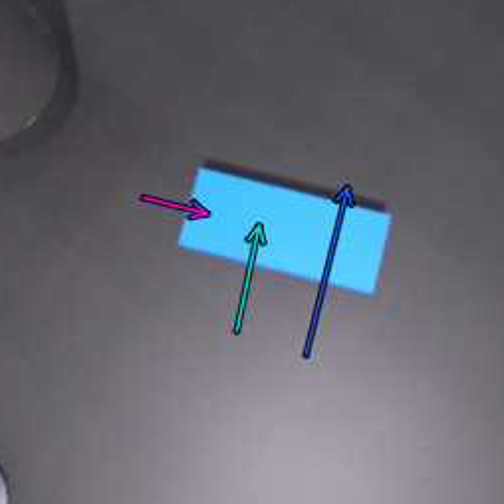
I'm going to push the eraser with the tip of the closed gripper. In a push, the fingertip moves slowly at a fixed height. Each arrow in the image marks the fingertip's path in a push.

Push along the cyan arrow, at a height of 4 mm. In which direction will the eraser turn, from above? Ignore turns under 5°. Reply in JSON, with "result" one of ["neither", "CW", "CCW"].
{"result": "CW"}
